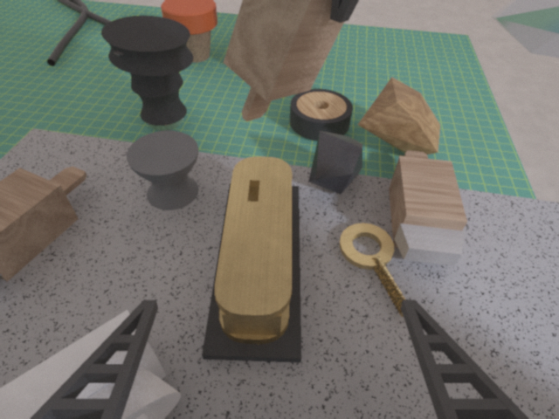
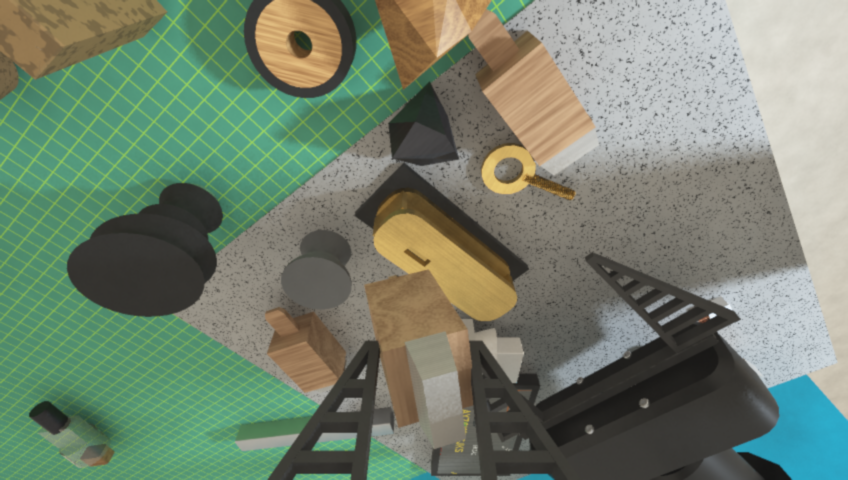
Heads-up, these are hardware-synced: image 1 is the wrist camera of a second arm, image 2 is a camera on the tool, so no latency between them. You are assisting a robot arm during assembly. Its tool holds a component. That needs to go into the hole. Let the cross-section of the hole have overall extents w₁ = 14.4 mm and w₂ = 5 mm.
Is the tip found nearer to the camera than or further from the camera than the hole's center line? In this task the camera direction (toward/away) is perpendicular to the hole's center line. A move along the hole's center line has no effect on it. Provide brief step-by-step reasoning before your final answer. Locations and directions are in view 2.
View 2: tip at (393, 285), hole at (417, 256)
View 1: tip at (251, 117), hole at (253, 190)
Let g be the gap along the axis, d the offset away from view 2's camera, and s the offset to the right in view 2
s ≈ -11.0 mm
In view 2 it looks 12.4 mm out along the axis: 0.62 g + 0.79 d + 0.03 s = 12.4
In view 1 it looks 31.8 mm out along the axis: 0.71 g - 0.41 d - 0.57 s = 31.8
Solving: g = 31.1 mm, d = -8.3 mm
Answer: Nearer
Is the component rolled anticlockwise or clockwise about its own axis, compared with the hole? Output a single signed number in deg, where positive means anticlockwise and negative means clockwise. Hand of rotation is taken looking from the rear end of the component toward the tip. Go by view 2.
-41
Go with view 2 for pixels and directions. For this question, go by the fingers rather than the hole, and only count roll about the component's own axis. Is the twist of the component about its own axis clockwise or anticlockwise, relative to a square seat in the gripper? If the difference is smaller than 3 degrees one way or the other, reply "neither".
Anticlockwise
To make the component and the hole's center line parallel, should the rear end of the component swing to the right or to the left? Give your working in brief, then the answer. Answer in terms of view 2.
Tip at (393, 285)
50 mm back along its center line: (420, 352)
If it were straight, that would be at (387, 386)
The difference has a component of 32.4 px to the right
At about 3.04 px/mm, that's 32.4 / 3.04 = 10.7 mm
Its rear end leans asin(10.7 / 50) = 12° that way, so its tip points to the left
Answer: Left
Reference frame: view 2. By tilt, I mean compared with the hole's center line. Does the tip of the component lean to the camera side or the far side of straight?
It leans to the far side, by 16°.
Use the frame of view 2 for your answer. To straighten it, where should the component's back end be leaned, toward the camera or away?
It should be leaned away from the camera.
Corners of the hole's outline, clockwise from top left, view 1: (249, 179), (260, 180), (258, 201), (247, 201)
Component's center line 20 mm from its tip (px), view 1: (268, 78)
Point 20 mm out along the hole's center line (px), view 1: (252, 157)
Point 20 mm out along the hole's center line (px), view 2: (417, 283)
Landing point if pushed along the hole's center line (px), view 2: (395, 243)
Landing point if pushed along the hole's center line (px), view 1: (253, 171)
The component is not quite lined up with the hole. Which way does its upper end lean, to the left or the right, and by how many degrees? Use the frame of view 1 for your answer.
To the right, 20°
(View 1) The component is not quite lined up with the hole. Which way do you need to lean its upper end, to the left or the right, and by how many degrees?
To the left, 20°
